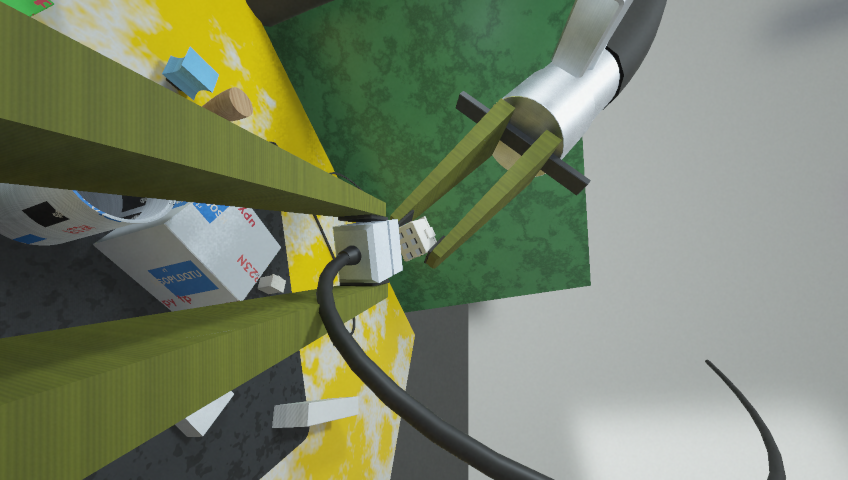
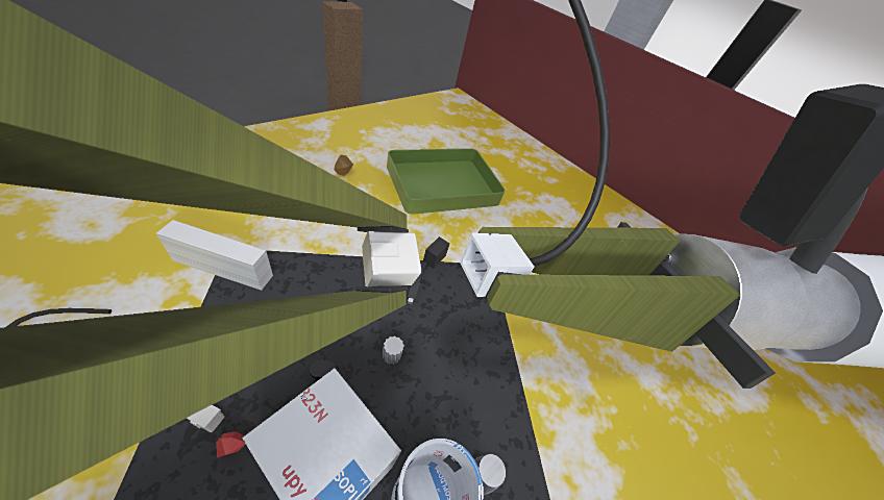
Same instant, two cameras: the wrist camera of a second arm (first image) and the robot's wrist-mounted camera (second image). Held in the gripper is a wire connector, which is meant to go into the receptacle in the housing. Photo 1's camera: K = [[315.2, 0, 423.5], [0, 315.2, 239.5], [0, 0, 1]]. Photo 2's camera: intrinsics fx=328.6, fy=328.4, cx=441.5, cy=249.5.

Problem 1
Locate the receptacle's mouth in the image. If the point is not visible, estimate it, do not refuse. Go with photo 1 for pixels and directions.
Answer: (382, 245)
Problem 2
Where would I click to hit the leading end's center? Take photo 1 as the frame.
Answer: (408, 241)
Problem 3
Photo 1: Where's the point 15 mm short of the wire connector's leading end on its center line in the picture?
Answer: (418, 237)
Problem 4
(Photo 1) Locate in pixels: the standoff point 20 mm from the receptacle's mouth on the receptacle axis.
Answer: (400, 239)
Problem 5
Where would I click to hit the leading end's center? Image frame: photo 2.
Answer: (413, 259)
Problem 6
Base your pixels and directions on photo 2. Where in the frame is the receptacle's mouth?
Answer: (474, 264)
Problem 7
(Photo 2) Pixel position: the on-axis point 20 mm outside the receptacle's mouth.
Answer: (434, 264)
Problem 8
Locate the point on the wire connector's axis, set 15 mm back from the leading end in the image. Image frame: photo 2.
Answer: (378, 259)
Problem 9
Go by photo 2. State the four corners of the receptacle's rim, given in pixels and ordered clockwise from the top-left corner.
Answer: (472, 238), (488, 266), (476, 290), (462, 262)
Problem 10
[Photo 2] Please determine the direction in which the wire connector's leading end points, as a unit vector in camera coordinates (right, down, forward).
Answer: [0.91, 0.02, 0.42]
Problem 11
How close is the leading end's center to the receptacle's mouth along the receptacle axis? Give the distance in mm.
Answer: 29.0 mm
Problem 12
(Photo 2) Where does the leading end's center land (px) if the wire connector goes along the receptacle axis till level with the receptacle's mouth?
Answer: (472, 260)
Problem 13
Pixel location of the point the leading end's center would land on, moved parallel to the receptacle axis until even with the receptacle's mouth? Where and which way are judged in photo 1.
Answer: (383, 251)
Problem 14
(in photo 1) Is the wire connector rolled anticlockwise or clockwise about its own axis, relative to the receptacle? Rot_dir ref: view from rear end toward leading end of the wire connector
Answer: Clockwise
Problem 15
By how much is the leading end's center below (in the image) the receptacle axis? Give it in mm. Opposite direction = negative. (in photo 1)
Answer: 2.7
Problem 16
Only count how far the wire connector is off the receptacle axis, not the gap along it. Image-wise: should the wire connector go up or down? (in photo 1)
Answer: Up
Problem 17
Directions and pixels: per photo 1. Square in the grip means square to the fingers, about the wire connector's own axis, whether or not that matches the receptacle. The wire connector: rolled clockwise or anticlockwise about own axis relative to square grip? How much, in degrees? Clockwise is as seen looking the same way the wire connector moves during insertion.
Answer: Anticlockwise, 27°
